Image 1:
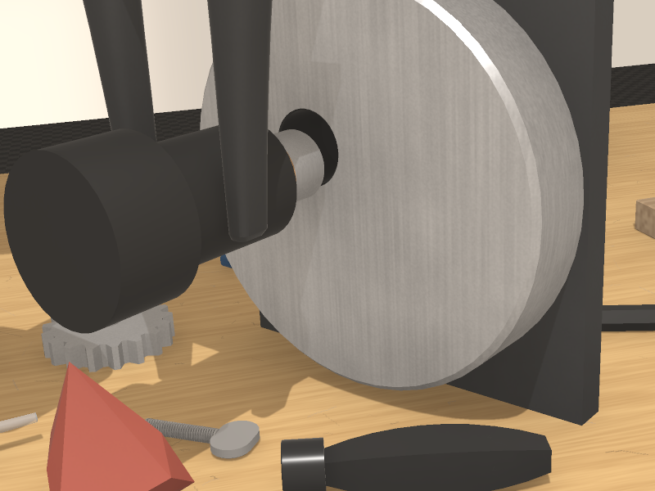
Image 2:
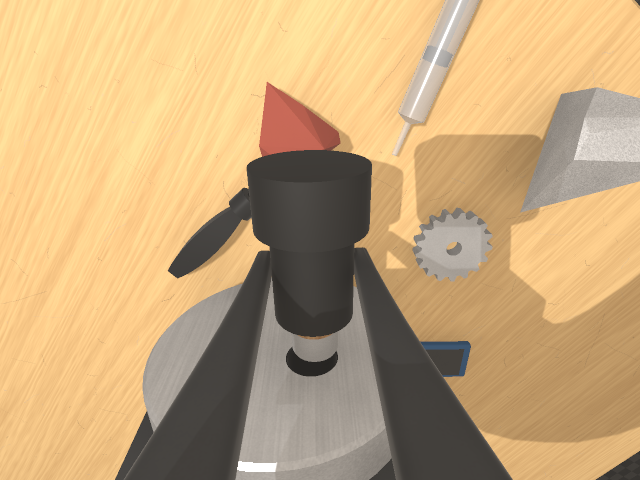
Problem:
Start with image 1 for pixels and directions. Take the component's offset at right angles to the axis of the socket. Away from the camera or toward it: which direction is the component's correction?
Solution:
Toward the camera.

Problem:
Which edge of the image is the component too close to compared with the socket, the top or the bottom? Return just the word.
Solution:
bottom
